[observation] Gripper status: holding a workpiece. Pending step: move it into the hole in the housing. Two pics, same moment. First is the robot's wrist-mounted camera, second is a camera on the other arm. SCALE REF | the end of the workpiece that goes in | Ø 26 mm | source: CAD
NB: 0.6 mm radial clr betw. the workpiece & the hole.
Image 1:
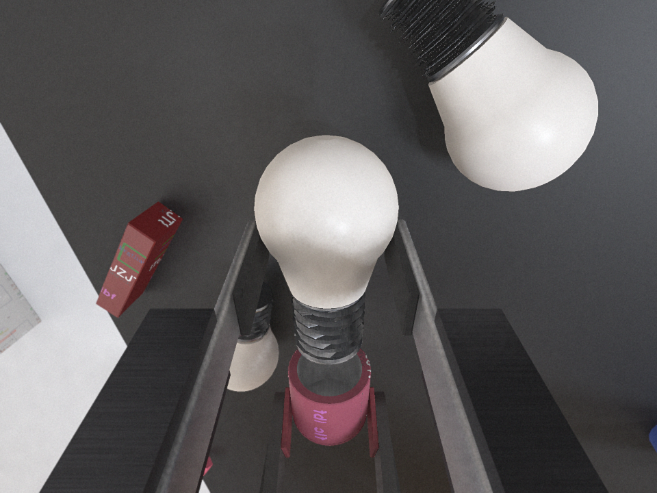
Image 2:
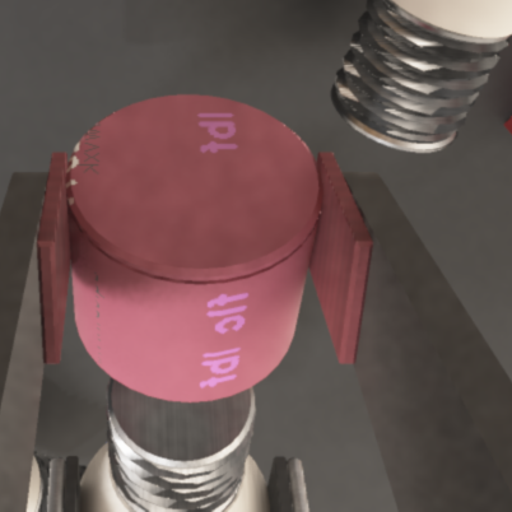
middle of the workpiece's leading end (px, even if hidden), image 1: (329, 339)
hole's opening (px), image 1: (329, 366)
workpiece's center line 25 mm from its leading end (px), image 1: (328, 286)
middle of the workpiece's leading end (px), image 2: (181, 395)
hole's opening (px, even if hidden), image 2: (184, 306)
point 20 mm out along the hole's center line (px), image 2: (179, 377)
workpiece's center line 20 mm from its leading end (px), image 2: (177, 448)
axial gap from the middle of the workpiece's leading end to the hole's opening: 1.99 cm
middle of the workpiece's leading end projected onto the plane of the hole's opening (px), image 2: (186, 324)
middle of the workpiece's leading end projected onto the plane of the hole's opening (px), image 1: (329, 374)

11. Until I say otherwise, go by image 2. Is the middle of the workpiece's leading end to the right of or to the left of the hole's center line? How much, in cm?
0.04 cm right

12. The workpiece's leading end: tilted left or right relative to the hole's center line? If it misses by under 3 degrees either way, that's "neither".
neither

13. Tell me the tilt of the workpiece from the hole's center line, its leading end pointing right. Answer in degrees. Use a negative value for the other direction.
0

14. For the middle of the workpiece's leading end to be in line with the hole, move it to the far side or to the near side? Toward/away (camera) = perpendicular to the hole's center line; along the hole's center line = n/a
far side

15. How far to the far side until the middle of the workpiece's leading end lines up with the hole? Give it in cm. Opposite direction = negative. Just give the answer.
0.35

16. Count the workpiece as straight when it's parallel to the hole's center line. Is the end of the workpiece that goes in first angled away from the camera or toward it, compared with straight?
toward

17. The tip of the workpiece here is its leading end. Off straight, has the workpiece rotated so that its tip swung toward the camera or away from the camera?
Toward the camera
